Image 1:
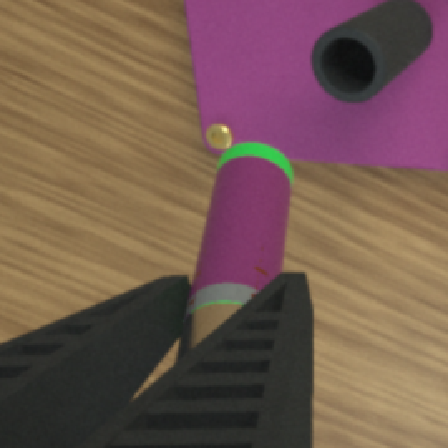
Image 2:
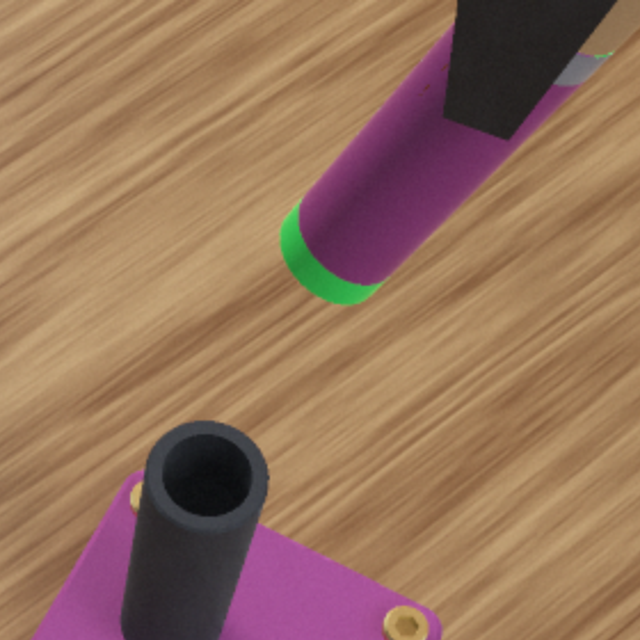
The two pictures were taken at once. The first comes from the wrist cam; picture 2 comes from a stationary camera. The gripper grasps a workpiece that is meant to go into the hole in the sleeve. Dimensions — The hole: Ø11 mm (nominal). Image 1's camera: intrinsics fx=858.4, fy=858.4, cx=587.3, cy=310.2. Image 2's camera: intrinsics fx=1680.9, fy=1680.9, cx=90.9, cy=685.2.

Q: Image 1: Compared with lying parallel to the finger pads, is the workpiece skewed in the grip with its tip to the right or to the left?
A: left

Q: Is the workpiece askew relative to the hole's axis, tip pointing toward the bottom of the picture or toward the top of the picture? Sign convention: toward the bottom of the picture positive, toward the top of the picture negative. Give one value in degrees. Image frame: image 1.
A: -18

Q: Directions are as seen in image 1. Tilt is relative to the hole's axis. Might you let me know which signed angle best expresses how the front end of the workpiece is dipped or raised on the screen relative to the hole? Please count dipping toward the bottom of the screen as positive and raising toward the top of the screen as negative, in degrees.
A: -18°

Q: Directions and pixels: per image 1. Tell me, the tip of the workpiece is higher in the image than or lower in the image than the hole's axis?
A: lower

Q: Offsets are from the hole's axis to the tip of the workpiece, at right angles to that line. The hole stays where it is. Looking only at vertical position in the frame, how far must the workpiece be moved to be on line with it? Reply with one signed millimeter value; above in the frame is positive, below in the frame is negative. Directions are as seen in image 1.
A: +6.0 mm

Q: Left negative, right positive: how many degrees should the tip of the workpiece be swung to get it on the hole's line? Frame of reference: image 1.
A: 12°

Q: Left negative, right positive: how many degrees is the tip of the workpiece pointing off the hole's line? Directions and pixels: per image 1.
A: -12°

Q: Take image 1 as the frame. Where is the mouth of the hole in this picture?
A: (348, 65)

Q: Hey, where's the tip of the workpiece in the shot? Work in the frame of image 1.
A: (256, 171)

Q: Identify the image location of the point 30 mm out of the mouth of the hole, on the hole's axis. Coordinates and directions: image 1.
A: (298, 99)

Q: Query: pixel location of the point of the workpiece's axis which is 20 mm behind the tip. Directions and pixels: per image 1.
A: (241, 258)

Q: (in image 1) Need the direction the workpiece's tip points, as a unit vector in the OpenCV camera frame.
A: [-0.18, -0.69, 0.70]

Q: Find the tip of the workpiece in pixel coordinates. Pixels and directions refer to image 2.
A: (327, 257)

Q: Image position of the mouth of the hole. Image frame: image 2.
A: (207, 475)

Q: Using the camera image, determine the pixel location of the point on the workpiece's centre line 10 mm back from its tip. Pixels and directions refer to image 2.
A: (388, 191)

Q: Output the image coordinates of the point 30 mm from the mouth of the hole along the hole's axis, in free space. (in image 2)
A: (238, 347)

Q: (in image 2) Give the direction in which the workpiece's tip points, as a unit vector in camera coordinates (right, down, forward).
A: [-0.41, 0.35, 0.85]

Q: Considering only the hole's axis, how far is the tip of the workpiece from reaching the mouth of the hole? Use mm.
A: 50.9 mm

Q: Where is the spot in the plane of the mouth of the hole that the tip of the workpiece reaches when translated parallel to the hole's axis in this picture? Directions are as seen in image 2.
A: (252, 496)

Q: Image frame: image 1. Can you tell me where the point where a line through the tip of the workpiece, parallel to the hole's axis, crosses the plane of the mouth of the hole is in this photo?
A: (350, 96)

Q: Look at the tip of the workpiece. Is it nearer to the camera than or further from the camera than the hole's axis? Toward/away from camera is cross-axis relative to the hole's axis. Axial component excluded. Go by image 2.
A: nearer
